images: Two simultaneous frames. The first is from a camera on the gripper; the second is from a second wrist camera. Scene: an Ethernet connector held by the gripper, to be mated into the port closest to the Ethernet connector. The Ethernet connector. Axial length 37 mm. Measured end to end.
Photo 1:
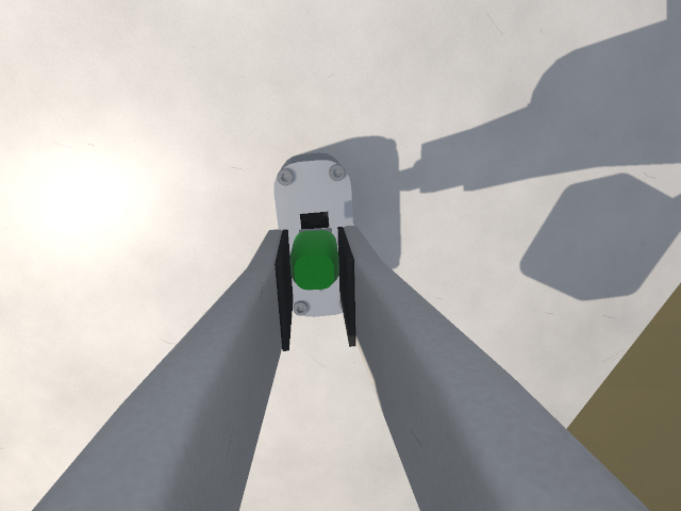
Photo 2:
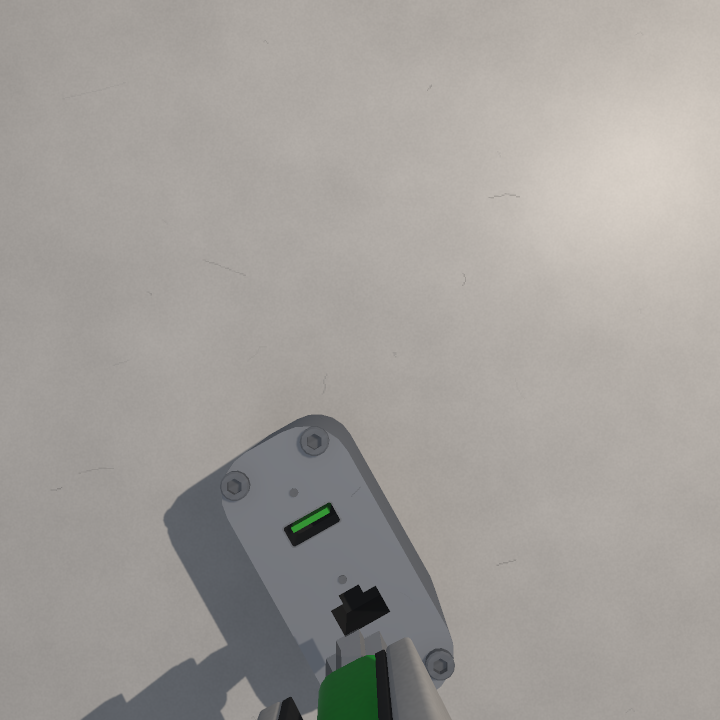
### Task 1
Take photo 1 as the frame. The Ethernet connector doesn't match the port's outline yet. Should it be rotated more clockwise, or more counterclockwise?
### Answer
It should be rotated more counterclockwise.
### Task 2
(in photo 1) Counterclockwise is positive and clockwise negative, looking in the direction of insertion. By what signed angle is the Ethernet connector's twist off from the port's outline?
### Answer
-2°
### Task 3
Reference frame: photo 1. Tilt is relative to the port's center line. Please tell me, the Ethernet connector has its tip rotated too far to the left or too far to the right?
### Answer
Too far to the right.
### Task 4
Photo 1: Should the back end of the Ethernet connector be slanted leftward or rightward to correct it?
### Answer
It should be slanted rightward.
